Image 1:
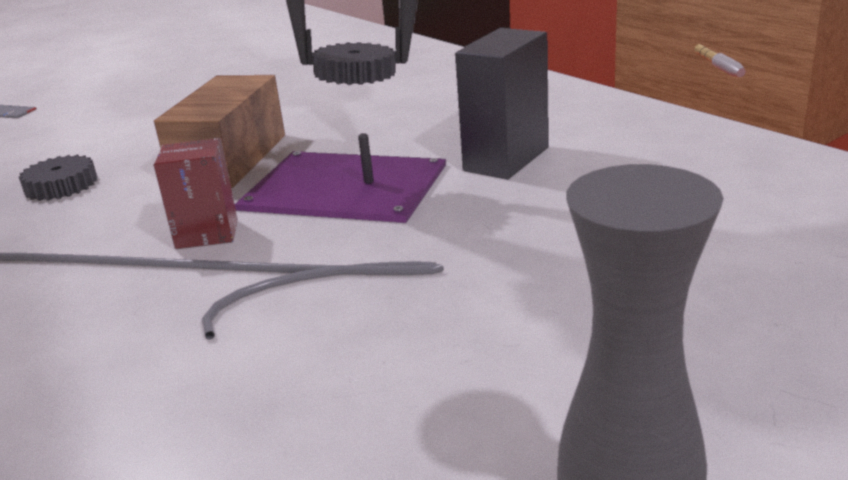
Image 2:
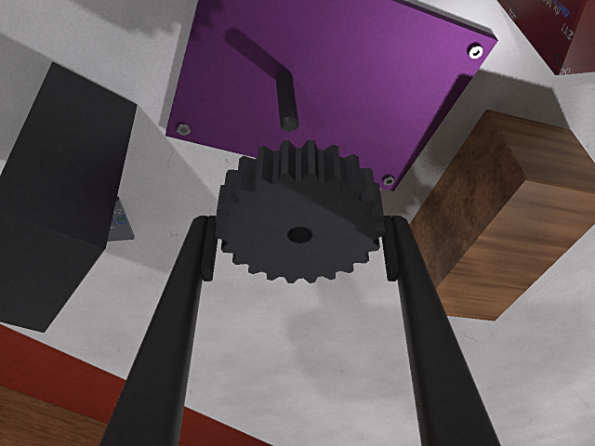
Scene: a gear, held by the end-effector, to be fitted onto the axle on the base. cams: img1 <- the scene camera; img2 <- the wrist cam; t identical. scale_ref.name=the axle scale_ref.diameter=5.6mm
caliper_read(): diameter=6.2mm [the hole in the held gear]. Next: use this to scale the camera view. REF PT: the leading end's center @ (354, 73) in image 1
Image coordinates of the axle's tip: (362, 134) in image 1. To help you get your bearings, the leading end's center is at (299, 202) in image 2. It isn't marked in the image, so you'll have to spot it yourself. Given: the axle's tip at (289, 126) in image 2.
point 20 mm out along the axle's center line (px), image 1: (358, 96)
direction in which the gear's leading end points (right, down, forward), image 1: [0.00, 0.89, 0.45]
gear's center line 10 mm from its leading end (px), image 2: (299, 232)
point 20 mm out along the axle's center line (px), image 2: (295, 170)
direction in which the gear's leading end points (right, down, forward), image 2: [0.00, -0.76, 0.65]
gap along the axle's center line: 32 mm
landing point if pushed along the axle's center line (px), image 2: (290, 126)
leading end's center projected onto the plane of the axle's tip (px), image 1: (362, 134)
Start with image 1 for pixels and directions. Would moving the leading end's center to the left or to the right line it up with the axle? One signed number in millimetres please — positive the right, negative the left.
0
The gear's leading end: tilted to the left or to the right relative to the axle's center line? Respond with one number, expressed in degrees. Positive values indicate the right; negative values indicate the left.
-5
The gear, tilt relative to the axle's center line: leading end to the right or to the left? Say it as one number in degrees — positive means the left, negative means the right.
5
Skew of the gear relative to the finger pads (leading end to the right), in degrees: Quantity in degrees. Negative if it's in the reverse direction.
0
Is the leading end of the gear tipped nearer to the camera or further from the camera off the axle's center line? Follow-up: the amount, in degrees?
nearer, 1°
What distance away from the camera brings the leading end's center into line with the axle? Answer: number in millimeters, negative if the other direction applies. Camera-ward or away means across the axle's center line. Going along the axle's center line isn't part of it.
0
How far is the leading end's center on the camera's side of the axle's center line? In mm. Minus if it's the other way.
0
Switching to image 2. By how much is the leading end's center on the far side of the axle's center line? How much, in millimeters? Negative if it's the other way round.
0
